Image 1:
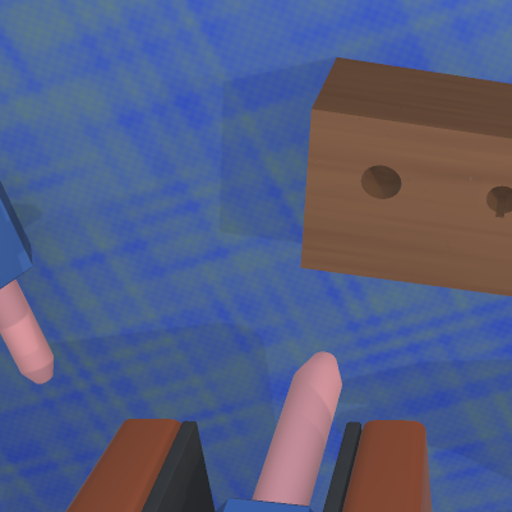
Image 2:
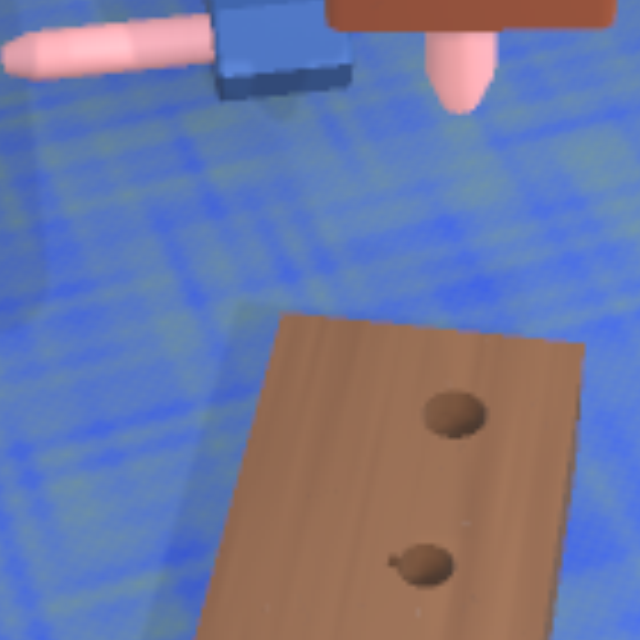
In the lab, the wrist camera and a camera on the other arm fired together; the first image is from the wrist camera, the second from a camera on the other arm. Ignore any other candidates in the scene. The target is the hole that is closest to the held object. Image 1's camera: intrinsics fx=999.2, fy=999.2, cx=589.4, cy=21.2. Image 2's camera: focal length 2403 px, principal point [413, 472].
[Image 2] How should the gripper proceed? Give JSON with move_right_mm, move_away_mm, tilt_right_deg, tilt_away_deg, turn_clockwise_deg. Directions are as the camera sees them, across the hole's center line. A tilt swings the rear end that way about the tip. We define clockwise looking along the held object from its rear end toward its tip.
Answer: {"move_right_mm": 0.1, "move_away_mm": 0.0, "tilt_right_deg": 0, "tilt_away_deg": 0, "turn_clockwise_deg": 0}
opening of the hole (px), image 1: [381, 182]
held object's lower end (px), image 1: [324, 361]
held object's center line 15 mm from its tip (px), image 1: [289, 473]
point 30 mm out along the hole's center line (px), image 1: [334, 329]
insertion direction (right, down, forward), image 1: [-0.01, -0.43, 0.90]
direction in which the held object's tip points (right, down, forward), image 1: [-0.01, -0.43, 0.90]
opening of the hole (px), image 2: [454, 414]
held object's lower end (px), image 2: [459, 101]
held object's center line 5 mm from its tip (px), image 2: [460, 49]
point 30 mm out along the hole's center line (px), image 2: [459, 152]
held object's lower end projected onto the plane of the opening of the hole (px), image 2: [453, 414]
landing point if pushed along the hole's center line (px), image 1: [381, 182]
